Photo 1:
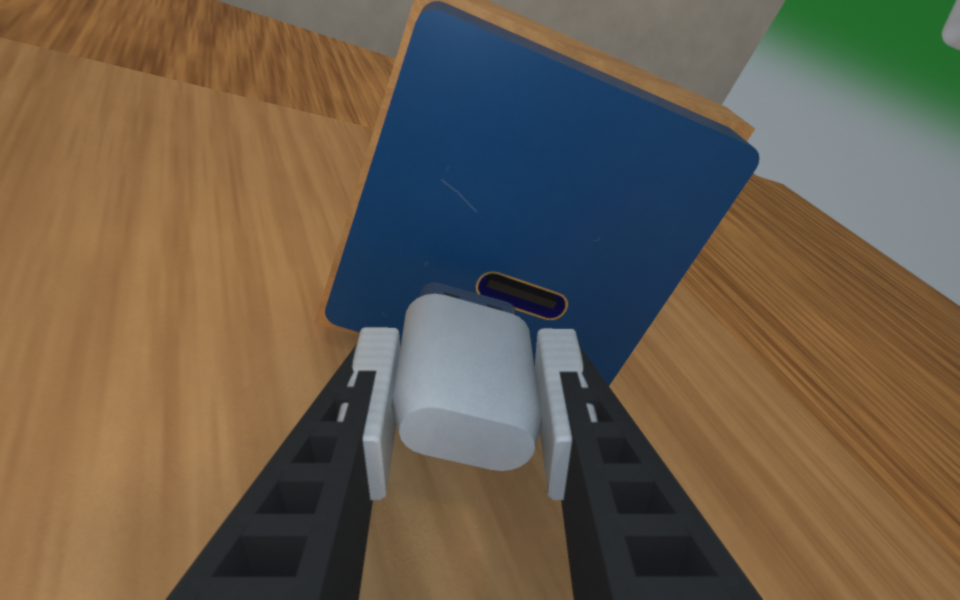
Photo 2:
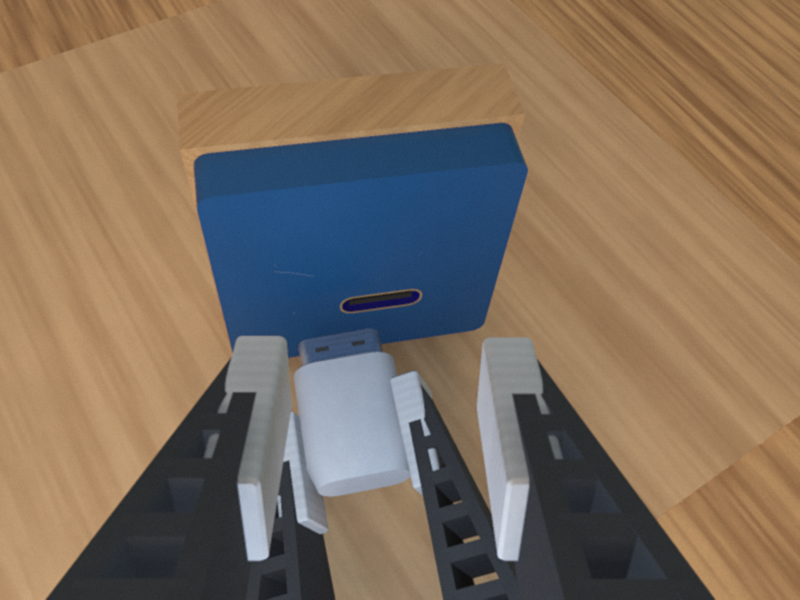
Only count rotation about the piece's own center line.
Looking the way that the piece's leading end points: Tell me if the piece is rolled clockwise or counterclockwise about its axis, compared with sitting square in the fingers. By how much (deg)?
18° clockwise
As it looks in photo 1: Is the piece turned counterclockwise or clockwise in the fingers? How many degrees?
18° clockwise
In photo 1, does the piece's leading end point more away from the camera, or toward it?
away
